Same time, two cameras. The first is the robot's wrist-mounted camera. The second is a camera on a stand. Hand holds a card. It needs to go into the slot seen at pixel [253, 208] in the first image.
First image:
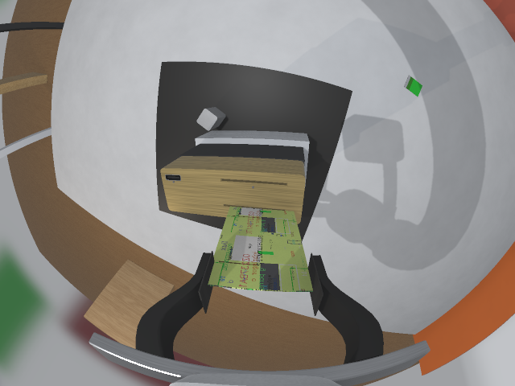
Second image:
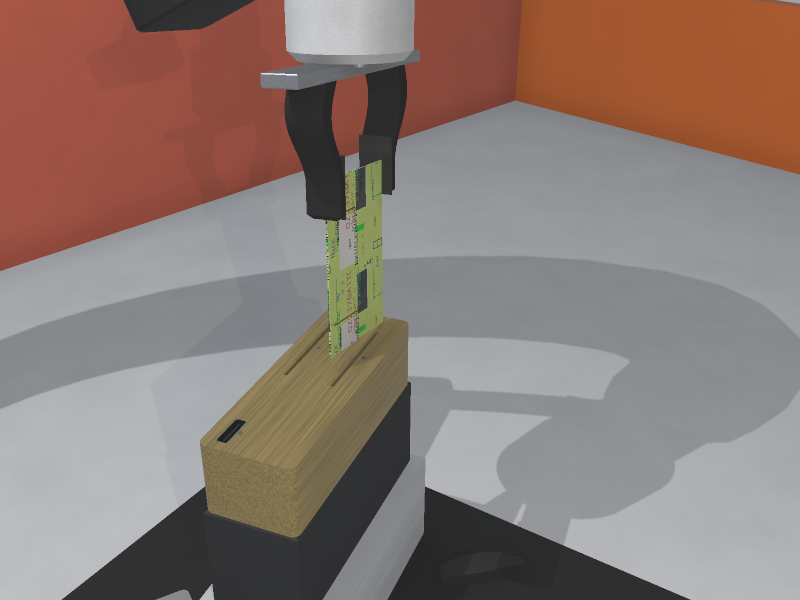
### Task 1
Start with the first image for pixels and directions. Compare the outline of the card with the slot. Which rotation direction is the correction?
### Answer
Counterclockwise
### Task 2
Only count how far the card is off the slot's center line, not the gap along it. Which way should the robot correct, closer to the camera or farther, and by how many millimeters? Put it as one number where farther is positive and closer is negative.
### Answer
+5.0 mm
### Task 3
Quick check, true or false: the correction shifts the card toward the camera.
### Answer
False
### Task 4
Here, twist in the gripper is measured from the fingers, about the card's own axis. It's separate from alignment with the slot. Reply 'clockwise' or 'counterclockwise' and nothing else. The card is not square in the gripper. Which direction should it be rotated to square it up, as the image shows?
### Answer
counterclockwise
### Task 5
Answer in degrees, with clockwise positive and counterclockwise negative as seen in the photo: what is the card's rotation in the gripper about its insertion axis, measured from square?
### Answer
+4°
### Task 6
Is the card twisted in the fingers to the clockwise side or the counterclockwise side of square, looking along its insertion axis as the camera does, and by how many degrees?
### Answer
the clockwise side, 4 degrees
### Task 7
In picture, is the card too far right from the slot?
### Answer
Yes
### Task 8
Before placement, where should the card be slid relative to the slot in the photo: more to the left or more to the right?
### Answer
It should be slid more to the left.
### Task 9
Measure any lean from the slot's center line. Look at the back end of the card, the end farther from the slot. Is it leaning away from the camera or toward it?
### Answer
Toward it
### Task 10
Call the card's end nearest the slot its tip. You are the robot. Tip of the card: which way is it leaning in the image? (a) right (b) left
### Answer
b
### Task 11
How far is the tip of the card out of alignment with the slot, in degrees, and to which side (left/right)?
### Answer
7 degrees, left
